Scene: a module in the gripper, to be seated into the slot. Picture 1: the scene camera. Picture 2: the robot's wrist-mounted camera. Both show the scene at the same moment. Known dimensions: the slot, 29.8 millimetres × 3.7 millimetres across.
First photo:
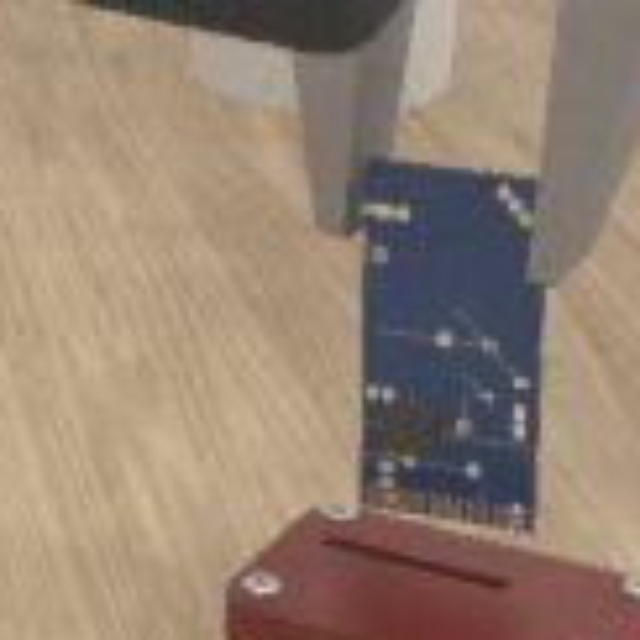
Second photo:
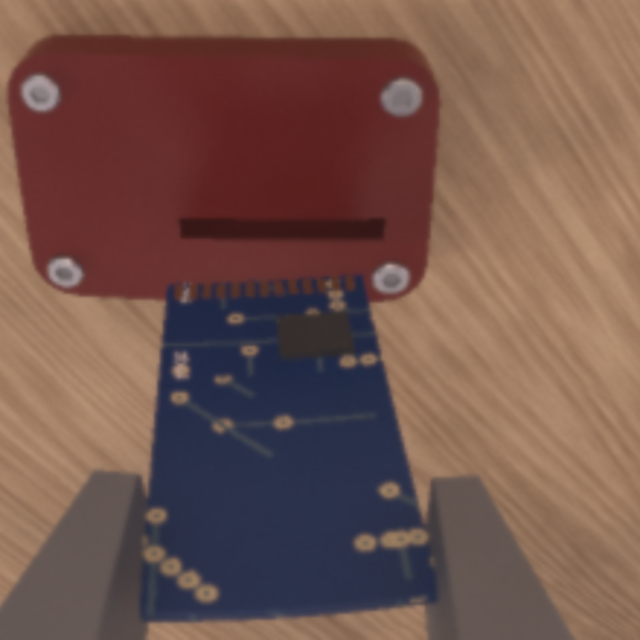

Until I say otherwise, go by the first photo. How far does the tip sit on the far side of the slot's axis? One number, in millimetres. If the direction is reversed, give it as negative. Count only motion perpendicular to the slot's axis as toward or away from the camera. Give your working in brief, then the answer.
The first photo: tip at (446, 517), slot at (415, 563)
The second photo: tip at (265, 284), slot at (282, 229)
Let g be the gap along the axis, d the offset away from the first photo's camera, and s the offset to the right in the first photo
s ≈ 4.0 mm
In the first photo it looks 7.4 mm out along the axis: 0.9 g + 0.43 d = 7.4
In the second photo it looks 8.0 mm out along the axis: 0.56 g + 0.78 d + 0.28 s = 8.0
Solving: g = 6.1 mm, d = 4.4 mm
So: 4.4

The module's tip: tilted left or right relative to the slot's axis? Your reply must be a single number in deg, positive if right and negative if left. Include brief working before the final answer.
Tip at (446, 517)
50 mm back along its center line: (455, 208)
If it were straight, that would be at (480, 208)
The difference has a component of 24.9 px left
At about 6.89 px/mm, that's 24.9 / 6.89 = 3.6 mm
Its rear end leans asin(3.6 / 50) = 4° that way, so its tip points right
So: 4
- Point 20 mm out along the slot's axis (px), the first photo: (427, 443)
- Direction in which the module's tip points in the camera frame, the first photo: [0.02, 0.91, 0.42]
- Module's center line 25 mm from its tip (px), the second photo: (273, 401)
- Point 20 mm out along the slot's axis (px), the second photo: (280, 315)
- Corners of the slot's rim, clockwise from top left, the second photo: (179, 217), (385, 218), (384, 239), (180, 238)
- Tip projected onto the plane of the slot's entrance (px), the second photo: (266, 259)
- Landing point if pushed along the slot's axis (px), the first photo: (442, 553)

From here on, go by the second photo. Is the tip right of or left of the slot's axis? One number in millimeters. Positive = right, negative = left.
-2.2

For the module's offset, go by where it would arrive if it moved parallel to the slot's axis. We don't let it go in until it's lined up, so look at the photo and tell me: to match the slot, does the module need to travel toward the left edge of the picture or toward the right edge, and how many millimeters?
Toward the right edge, 2.2 mm
